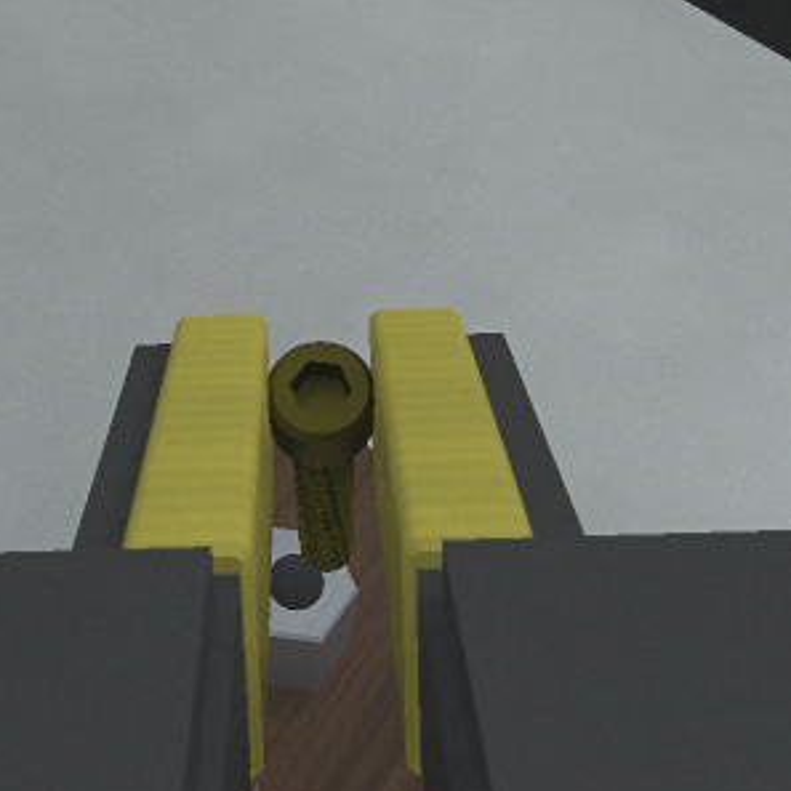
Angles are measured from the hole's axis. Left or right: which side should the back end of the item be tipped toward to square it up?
Right
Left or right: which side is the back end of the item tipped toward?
Left
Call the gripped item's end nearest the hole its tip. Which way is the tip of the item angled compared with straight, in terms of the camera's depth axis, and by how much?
Away from the camera, 5°
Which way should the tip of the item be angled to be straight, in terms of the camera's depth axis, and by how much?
Toward the camera, 5°
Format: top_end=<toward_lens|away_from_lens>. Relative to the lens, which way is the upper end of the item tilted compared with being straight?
top_end=toward_lens
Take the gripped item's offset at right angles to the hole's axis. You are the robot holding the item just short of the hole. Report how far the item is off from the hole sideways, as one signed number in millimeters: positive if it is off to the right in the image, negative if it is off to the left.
+2.6 mm
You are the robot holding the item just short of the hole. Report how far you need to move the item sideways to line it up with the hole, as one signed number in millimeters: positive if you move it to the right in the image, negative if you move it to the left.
-2.6 mm
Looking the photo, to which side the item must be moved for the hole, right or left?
Left
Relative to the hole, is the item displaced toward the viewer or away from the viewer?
Toward the viewer
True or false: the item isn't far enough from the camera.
True
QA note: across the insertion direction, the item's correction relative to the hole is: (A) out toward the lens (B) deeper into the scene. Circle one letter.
B
